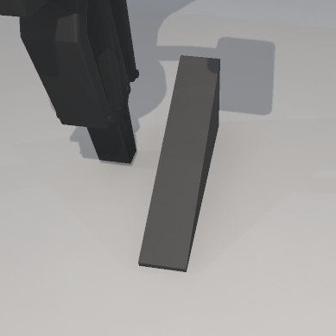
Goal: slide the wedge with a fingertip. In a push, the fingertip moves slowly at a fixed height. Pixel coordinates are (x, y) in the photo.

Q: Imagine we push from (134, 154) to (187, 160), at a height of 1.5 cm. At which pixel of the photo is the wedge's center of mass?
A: (189, 143)

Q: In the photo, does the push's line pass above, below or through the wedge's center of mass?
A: Below it

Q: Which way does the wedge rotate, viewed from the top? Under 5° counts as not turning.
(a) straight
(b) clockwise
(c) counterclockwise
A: c
